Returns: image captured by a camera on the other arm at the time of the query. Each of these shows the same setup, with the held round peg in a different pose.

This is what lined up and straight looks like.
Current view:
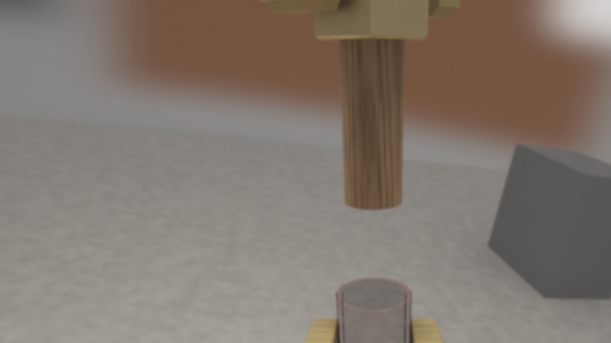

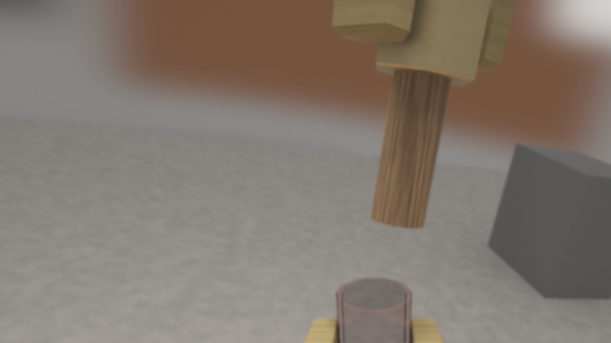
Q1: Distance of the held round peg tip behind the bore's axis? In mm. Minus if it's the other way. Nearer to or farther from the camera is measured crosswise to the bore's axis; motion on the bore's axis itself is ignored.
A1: 4
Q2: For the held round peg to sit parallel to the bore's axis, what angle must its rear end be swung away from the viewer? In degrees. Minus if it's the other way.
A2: -8
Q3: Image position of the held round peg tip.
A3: [397, 221]

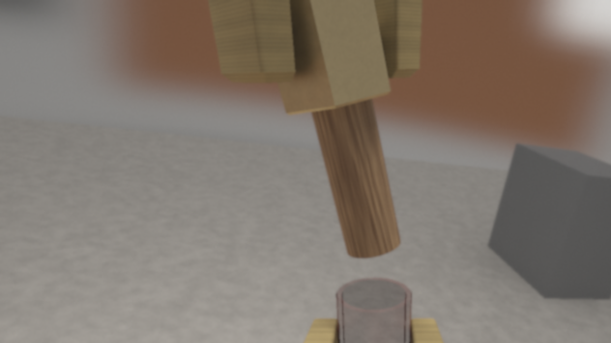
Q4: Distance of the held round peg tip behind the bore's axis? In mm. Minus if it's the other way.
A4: 0
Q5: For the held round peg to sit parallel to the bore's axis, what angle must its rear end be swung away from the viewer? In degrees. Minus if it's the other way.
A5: 1
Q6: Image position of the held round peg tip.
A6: [373, 246]

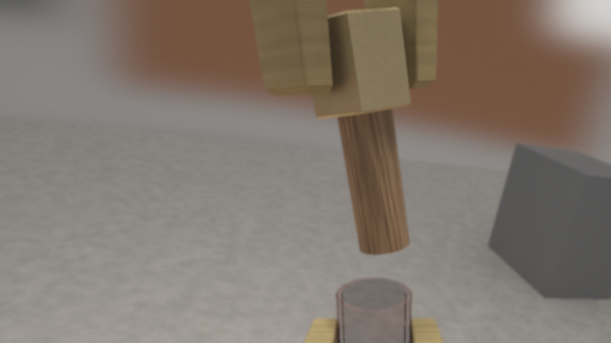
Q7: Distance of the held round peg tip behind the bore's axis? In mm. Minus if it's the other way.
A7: 8
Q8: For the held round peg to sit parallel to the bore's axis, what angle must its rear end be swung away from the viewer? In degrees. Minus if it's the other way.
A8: -3
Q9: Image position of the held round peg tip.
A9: [384, 245]

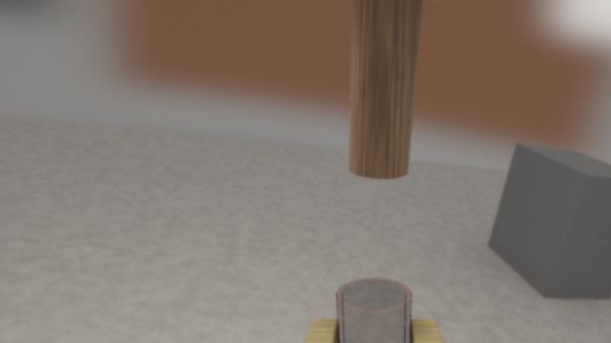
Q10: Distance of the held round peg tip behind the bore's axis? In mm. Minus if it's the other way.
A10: -1
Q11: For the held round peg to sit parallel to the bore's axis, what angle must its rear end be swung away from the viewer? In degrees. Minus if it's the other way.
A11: 4
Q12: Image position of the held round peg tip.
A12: [378, 170]
